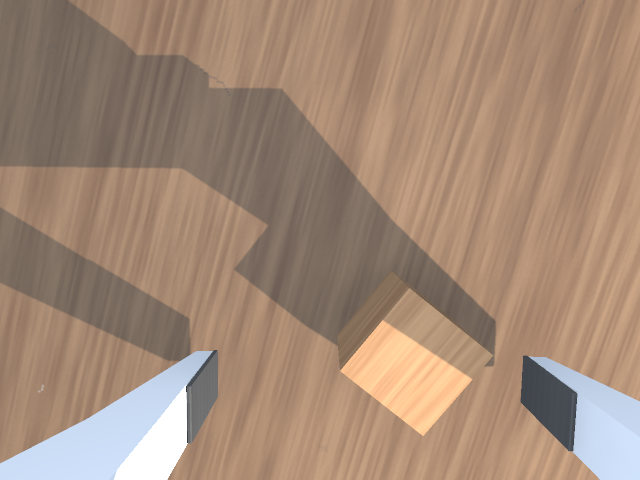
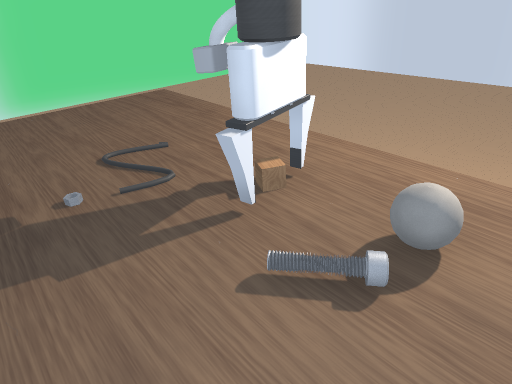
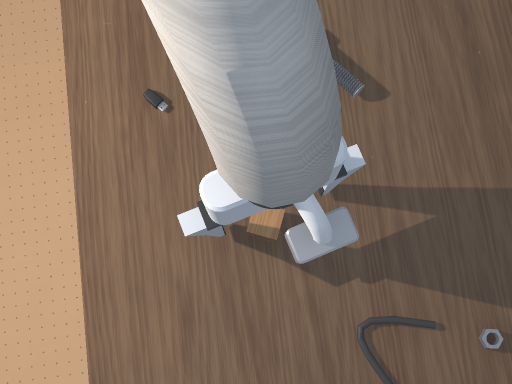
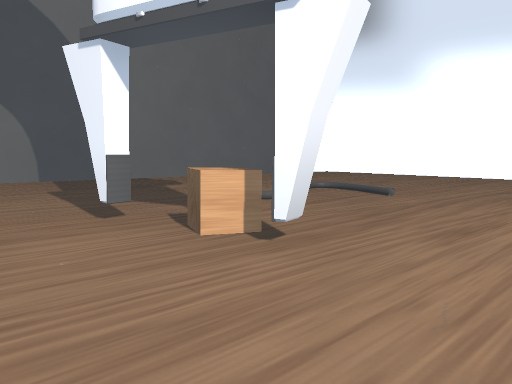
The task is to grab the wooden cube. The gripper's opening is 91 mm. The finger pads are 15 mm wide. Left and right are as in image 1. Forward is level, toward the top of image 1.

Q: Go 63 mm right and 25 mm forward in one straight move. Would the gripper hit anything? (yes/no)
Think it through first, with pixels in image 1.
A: Path of the gripper's tip: (369, 375) to (585, 294)
Height above the table: 9 mm to 9 mm
After 40 mm, a finger hits the wooden cube at (339, 345).
Answer: yes
